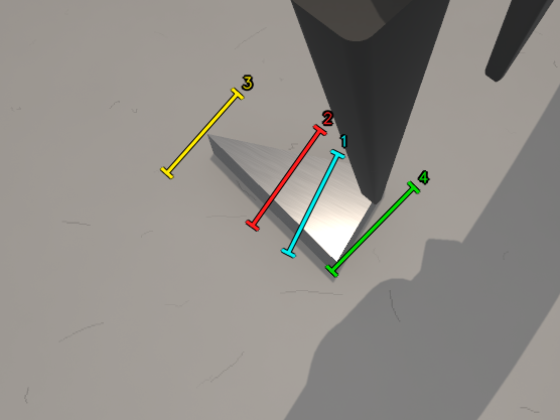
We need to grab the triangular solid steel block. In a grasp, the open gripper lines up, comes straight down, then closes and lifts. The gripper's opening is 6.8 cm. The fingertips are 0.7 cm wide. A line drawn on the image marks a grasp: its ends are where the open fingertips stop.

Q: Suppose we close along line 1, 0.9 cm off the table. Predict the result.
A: It's held firmly, and lifts cleanly.
